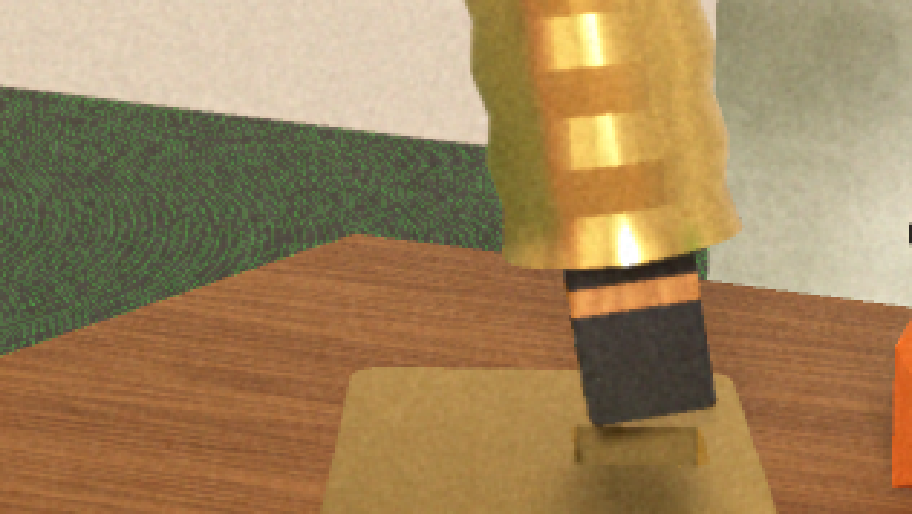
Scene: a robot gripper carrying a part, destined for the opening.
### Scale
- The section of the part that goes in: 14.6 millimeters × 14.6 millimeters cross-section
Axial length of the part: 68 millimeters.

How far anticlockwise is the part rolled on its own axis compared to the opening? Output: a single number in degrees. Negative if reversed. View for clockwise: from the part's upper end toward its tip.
+1.1
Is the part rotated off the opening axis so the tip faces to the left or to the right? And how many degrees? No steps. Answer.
right, 10.2°
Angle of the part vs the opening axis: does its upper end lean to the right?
no
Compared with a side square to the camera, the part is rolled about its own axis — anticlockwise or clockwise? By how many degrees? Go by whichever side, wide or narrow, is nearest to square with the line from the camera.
anticlockwise, 2.3°
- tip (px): [650, 405]
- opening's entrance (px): [640, 445]
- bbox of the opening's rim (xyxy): [572, 426, 711, 465]
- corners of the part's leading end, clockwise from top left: [587, 402], [703, 384], [714, 407], [593, 427]
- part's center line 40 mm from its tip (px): [595, 64]
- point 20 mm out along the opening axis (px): [644, 280]
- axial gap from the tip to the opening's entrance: 4.6 mm
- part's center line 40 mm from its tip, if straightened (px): [658, 64]
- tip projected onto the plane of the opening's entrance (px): [649, 442]
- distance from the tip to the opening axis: 1.7 mm
